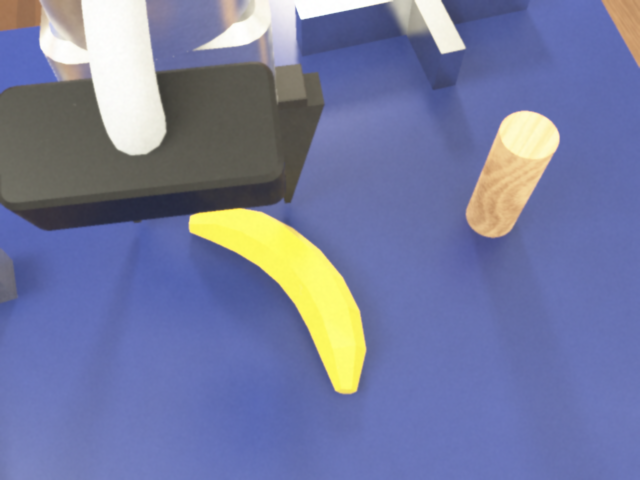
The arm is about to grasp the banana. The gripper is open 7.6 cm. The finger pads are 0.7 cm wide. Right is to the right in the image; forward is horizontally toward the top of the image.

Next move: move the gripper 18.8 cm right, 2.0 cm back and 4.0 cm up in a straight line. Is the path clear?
No.
